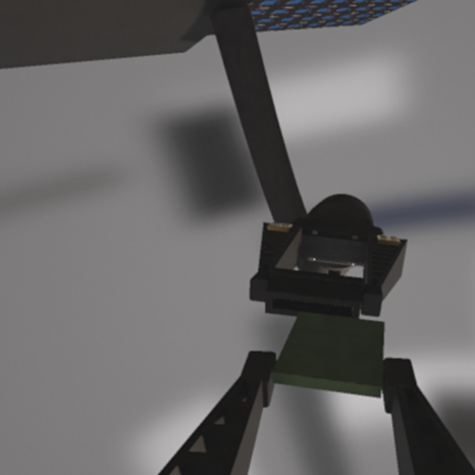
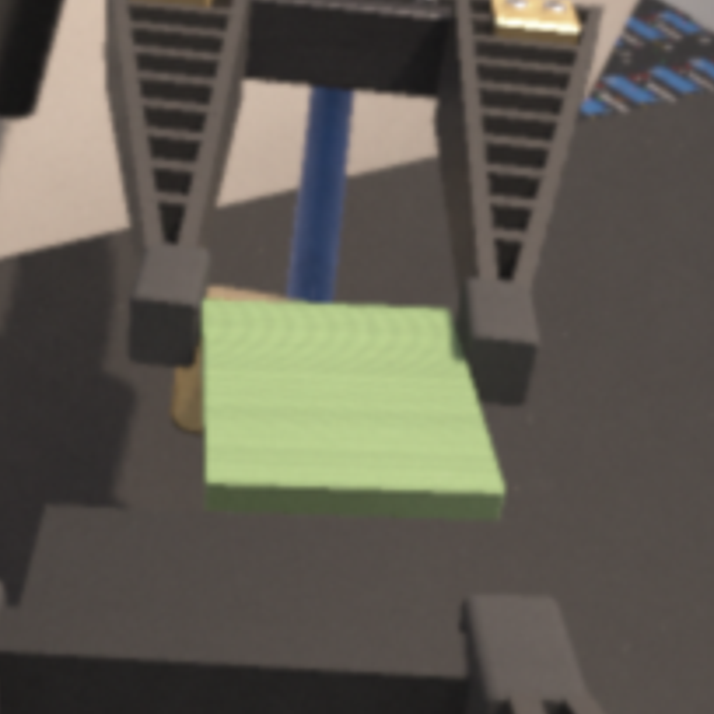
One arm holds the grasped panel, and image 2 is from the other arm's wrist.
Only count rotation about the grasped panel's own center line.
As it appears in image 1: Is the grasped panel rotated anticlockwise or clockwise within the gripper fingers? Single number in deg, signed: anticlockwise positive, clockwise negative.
0.0

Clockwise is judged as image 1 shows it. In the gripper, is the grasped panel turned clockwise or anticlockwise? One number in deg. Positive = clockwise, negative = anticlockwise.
0.0

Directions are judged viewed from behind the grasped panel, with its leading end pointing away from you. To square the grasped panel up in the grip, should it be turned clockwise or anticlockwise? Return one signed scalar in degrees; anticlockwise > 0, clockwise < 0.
0.0
